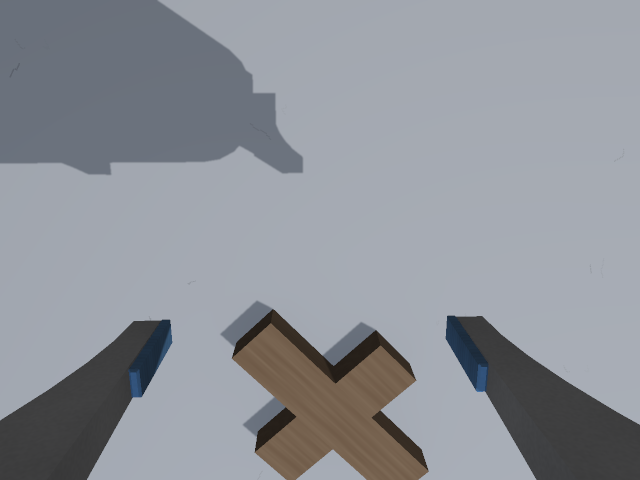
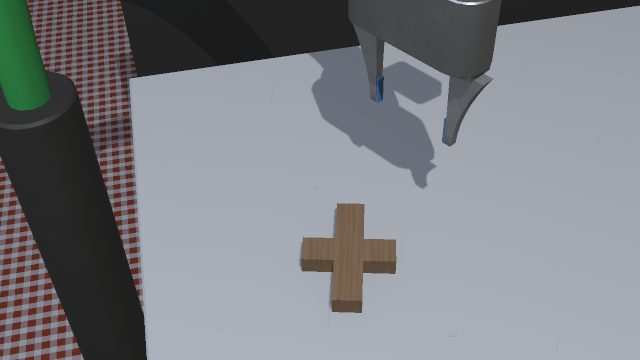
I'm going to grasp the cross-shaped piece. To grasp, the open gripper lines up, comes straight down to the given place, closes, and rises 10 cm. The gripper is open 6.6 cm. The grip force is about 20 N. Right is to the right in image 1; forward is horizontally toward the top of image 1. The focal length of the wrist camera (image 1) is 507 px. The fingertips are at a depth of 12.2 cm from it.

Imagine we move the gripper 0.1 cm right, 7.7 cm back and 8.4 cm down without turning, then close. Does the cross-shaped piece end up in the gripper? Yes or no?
Yes

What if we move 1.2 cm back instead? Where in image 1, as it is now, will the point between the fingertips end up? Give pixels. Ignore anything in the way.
(309, 374)

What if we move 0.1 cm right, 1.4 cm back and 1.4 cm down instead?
(313, 353)

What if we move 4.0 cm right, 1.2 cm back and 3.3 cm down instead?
(437, 316)

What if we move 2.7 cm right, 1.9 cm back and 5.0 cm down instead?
(386, 316)

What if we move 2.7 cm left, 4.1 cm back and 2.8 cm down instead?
(224, 410)
